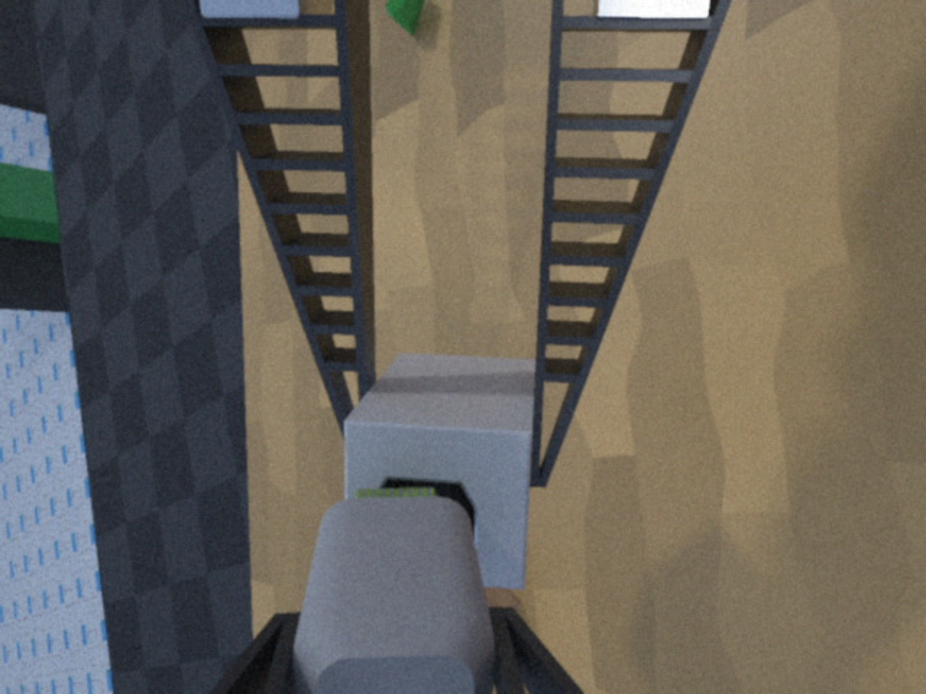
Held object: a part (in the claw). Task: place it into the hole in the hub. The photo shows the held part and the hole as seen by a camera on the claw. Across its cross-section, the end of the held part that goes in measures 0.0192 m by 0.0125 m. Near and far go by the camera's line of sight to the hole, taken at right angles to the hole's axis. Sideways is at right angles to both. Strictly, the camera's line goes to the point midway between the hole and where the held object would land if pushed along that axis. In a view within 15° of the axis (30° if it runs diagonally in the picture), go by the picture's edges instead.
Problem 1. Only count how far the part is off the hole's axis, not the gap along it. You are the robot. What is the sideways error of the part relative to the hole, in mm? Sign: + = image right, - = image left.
-4.2 mm
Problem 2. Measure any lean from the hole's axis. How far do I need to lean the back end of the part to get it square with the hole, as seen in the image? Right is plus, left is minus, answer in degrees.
-10°
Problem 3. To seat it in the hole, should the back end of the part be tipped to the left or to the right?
left
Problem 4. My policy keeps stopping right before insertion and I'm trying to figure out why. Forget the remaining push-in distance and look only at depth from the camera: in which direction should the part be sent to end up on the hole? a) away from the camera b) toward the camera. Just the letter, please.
b
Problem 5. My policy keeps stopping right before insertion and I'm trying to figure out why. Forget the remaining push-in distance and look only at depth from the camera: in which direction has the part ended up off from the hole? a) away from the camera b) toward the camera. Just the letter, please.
a
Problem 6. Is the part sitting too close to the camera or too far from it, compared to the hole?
Too far
